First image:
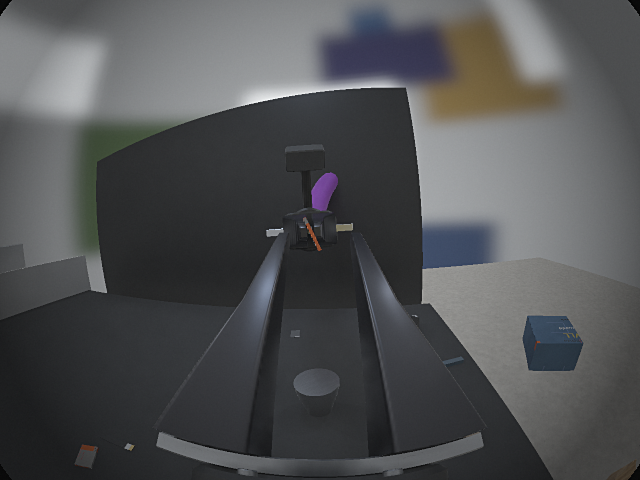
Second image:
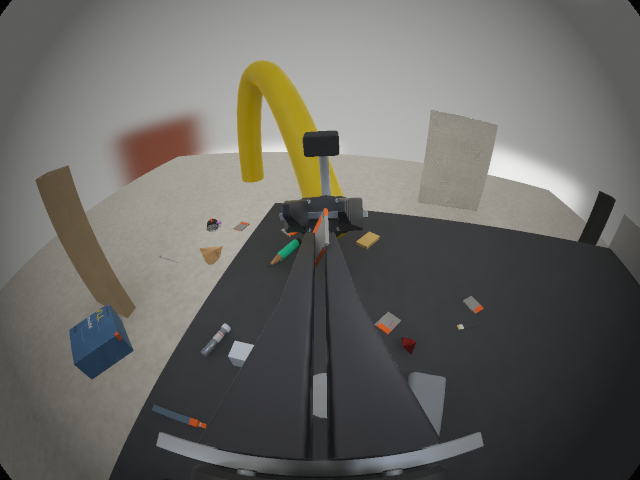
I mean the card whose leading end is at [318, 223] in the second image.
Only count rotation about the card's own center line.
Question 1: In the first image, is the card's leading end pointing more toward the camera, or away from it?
Toward
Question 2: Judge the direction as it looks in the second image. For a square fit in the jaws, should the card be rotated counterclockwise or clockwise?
Counterclockwise
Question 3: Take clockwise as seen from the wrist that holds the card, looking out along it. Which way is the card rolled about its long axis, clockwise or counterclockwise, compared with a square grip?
Clockwise
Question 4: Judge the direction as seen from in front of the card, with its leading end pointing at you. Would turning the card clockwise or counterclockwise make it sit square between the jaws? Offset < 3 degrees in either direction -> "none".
Clockwise
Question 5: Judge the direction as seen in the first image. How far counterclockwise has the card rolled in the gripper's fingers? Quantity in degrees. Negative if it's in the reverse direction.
22
